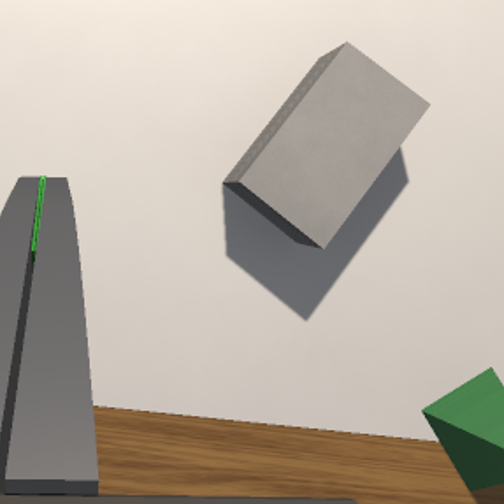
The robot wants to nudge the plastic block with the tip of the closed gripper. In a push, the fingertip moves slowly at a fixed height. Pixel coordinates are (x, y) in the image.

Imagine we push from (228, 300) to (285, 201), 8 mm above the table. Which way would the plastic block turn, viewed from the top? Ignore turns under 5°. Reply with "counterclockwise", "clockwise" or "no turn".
no turn
